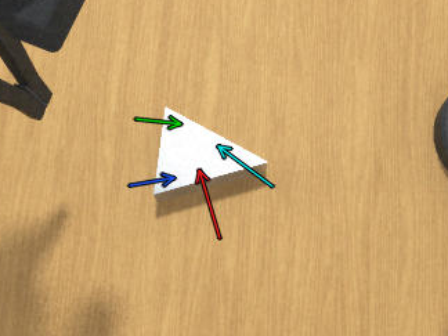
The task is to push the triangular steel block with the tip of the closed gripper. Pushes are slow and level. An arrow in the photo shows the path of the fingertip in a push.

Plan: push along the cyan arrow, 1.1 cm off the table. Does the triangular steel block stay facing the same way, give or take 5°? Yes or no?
No

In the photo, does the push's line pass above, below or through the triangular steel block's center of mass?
Above it

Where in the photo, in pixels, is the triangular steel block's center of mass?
(196, 159)

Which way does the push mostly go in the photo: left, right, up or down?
left

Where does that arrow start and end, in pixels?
From (272, 186) to (218, 146)
